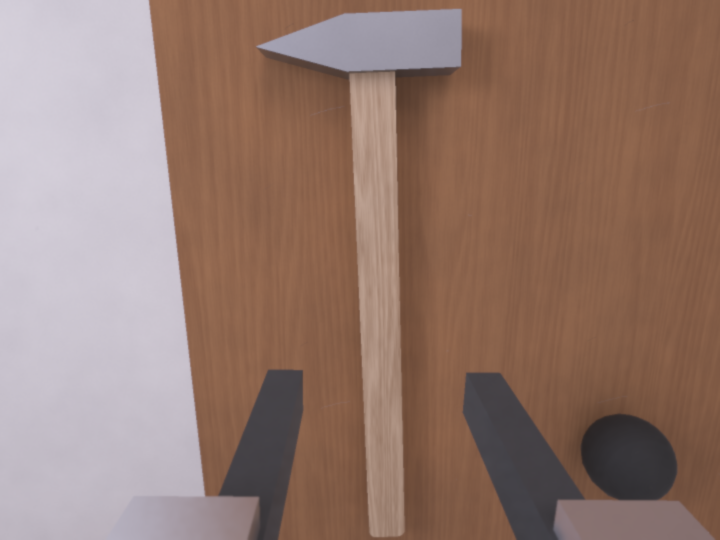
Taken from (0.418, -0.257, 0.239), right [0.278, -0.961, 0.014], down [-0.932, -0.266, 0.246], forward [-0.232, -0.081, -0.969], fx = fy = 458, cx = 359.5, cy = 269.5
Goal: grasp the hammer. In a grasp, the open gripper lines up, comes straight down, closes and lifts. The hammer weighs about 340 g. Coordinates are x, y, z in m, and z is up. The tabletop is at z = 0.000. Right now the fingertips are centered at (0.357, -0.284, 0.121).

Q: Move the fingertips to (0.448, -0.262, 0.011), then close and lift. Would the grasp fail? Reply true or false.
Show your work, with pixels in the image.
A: Open fingertips: (332, 92) and (430, 94)
Their height above the table: 0.011 m
Way in: clear.
The fingers overlap it by 0.006 m from their tips.
Width at the pads: 0.020 m
Once gripped, the pads press on it head-on.
Weight: about 340 g
Center of mass: (377, 98), 0.003 m horizontally from the middle of where it's gripped
The pads can hold that.
Answer: false

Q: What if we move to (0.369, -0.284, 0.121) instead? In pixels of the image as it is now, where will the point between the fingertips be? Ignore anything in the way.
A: (396, 352)

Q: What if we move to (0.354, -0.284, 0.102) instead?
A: (377, 371)

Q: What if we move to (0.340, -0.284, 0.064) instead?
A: (363, 357)

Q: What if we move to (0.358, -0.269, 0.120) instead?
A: (336, 372)

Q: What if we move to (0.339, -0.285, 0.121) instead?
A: (370, 444)

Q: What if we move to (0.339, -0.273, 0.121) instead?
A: (332, 434)

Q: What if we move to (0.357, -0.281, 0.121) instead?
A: (375, 387)

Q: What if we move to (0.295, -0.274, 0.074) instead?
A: (312, 457)
